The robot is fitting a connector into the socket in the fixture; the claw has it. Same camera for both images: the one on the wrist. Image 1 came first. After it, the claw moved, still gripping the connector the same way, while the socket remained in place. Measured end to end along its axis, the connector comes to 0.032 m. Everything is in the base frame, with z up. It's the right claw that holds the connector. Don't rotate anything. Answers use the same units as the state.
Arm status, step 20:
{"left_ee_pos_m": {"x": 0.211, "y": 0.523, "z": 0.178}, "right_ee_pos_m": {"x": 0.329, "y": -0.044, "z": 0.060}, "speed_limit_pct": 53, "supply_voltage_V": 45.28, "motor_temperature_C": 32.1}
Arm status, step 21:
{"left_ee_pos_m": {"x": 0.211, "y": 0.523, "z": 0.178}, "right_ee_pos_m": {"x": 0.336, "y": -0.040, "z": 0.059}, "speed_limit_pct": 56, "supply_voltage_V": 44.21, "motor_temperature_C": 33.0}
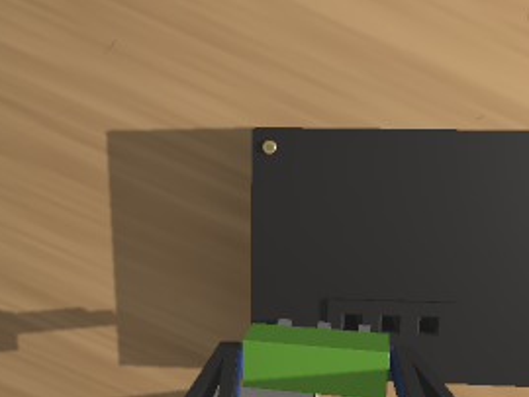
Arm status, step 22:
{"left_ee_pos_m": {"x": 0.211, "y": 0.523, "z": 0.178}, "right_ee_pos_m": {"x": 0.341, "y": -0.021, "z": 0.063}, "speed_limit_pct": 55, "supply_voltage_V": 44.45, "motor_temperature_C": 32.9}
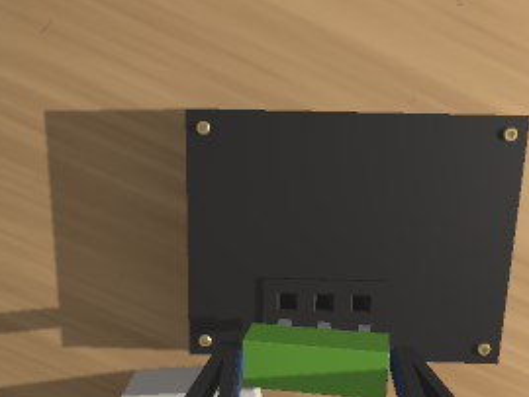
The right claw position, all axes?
{"x": 0.341, "y": -0.021, "z": 0.063}
